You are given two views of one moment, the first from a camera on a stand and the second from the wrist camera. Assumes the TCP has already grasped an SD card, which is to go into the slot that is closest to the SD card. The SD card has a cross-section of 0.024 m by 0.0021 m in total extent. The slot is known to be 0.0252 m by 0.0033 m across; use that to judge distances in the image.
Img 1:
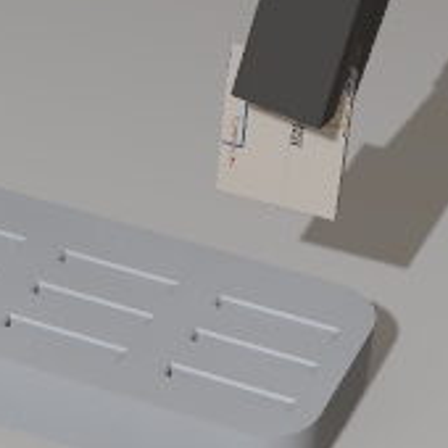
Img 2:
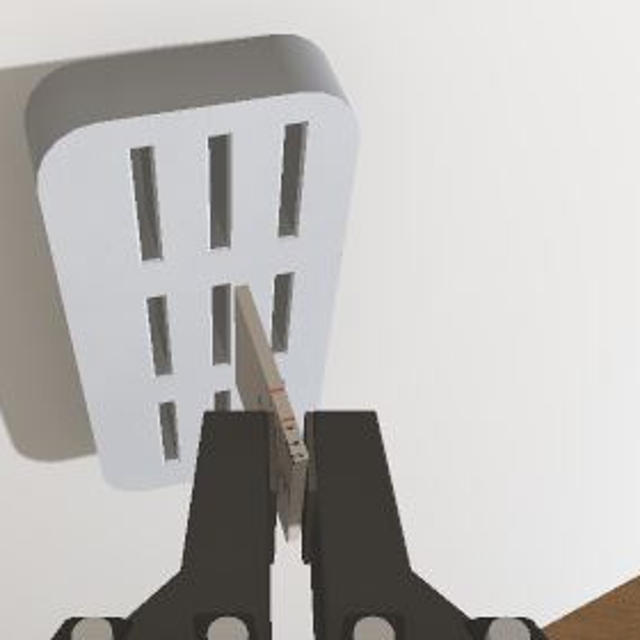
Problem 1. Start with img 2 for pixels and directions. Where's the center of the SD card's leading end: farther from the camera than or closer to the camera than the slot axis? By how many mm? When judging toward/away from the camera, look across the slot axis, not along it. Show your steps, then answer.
Img 2: leading end at (241, 337), slot at (219, 197)
Img 1: leading end at (276, 203), slot at (252, 351)
Let g be the gap along the axis, d the offset away from img 2's camera, and s the offset to the right in img 2
s ≈ -4.2 mm
In img 2 it looks 21.1 mm out along the axis: 0.68 g + 0.73 d + 0.01 s = 21.1
In img 1 it looks 1.3 mm across the axis (right is positive): -1.0 d - 0.05 s = 1.3
Solving: g = 32.3 mm, d = -1.1 mm
So: closer, 1.1 mm
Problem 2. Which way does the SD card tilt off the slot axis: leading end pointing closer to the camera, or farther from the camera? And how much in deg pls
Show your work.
Leading end at (241, 337)
30 mm back along its center line: (293, 492)
If it were straight, that would be at (293, 492)
The difference has a component of 0.0 px farther from the camera
At about 3.27 px/mm, that's 0.0 / 3.27 = 0.0 mm
Its back end leans asin(0.0 / 30) = 0° that way
So: 0 deg
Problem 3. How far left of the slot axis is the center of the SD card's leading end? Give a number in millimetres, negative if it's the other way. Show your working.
Leading end at (241, 337), slot at (219, 197)
Gap along the axis ≈ 32.3 mm
Pushed straight in, it lands at (195, 201)
Its miss has a component of 23.6 px left
Scale that way ≈ 5.59 px/mm
Offset = 23.6 / 5.59 = 4.2 mm
So: +4.2
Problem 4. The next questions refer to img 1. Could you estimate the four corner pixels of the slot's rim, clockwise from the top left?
(196, 329), (315, 364), (309, 373), (190, 337)
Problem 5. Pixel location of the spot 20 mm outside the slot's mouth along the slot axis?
(262, 267)
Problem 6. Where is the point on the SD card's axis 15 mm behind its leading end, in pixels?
(284, 135)
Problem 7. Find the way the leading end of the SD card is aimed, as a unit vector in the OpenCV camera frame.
[-0.05, 0.83, 0.55]
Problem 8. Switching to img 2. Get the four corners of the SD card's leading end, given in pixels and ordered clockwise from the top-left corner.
(233, 285), (247, 283), (247, 381), (235, 383)
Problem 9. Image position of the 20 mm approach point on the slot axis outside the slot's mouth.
(247, 277)
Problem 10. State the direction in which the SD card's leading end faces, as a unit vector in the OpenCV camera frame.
[-0.26, -0.84, 0.48]
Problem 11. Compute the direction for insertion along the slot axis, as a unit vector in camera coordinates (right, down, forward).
[-0.26, -0.84, 0.48]
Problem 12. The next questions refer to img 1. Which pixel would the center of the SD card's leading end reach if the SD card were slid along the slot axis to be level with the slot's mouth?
(260, 339)
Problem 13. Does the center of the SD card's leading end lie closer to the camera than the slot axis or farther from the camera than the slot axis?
farther
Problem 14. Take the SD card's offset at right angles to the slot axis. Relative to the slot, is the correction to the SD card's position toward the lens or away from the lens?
Toward the lens
